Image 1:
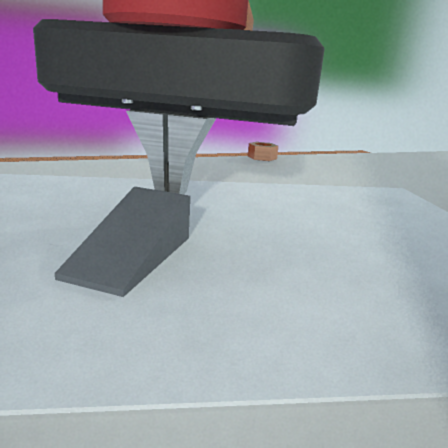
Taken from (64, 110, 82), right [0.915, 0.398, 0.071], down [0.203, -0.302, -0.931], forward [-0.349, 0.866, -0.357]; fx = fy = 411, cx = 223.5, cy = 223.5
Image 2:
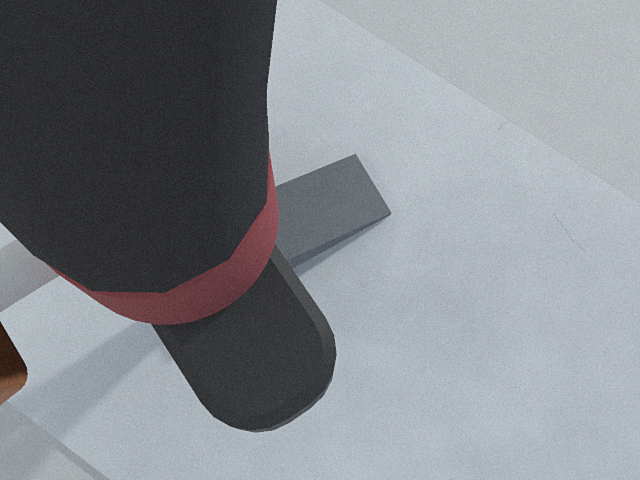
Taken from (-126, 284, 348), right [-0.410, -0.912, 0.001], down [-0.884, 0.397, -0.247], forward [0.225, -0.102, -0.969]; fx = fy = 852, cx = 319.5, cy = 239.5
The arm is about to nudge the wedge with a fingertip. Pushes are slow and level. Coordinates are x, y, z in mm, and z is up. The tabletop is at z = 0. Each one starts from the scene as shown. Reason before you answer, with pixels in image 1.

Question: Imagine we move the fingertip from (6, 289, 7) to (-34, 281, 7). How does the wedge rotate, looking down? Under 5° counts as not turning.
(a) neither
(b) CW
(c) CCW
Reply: Center of mass: (139, 234)
Path: (249, 231) to (170, 220)
Looking along the push, its line passes 24 mm right of the center of mass.
Pushing on the right turns it counterclockwise.
Answer: c

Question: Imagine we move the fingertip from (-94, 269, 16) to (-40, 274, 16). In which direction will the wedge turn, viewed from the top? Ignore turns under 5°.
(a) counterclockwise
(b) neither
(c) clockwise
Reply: Center of mass: (139, 234)
Path: (61, 188) to (153, 205)
Looking along the push, its line passes 18 mm left of the center of mass.
Pushing on the left turns it clockwise.
Answer: c
